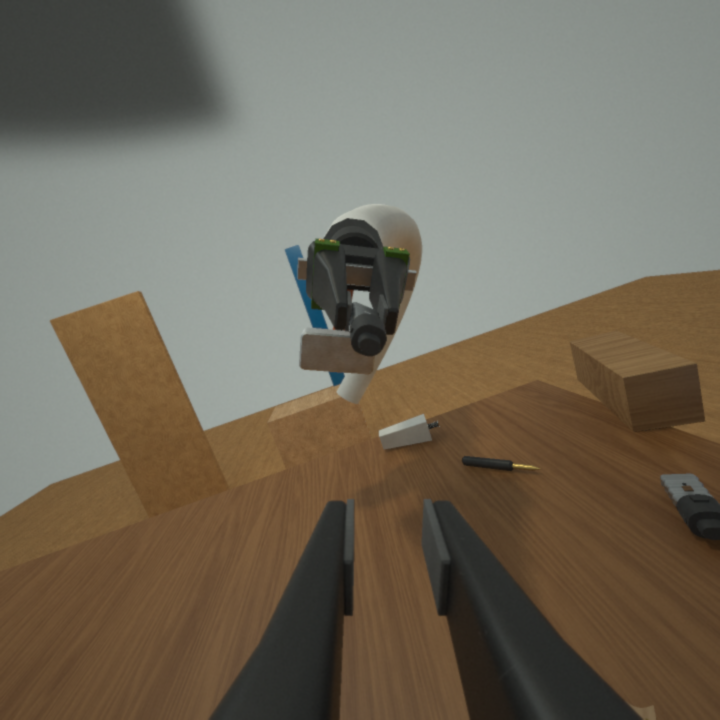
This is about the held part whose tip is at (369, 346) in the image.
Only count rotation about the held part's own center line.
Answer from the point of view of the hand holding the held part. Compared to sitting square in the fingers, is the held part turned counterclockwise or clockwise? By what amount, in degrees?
17° counterclockwise
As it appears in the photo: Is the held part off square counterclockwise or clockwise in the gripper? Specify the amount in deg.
17° clockwise
